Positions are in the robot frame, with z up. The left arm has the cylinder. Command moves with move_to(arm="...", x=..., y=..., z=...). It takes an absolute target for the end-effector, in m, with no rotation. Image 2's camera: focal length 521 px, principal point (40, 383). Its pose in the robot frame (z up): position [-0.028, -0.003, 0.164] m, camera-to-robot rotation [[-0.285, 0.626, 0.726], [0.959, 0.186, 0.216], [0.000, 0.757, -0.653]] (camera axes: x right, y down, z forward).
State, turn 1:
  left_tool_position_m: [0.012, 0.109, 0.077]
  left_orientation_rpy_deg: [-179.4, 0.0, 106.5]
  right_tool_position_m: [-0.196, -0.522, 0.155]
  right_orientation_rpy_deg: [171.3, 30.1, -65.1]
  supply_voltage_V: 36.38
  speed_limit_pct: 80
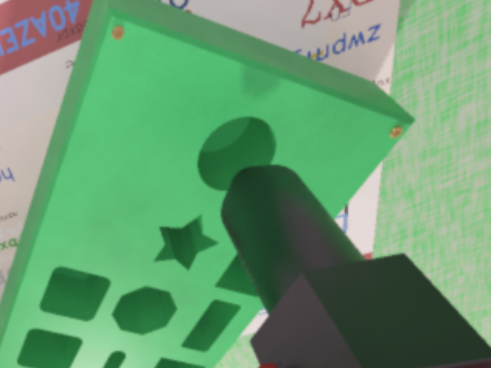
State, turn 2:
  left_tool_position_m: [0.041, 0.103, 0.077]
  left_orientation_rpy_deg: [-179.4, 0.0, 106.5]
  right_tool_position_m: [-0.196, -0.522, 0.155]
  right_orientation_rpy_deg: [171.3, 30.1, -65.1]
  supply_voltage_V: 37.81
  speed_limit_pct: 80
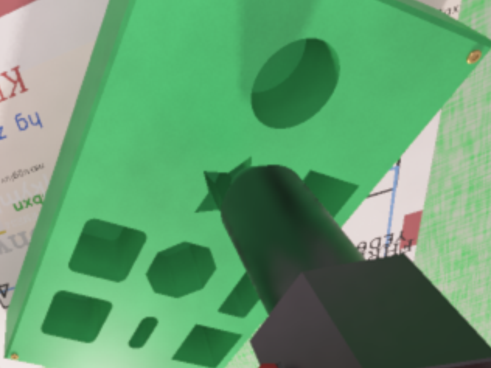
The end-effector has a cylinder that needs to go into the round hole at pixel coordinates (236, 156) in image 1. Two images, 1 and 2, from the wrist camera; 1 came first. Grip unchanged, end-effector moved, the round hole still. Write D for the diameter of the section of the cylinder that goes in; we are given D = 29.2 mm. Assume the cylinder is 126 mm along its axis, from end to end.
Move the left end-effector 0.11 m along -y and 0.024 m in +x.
move_to(arm="left", x=0.065, y=-0.007, z=0.077)
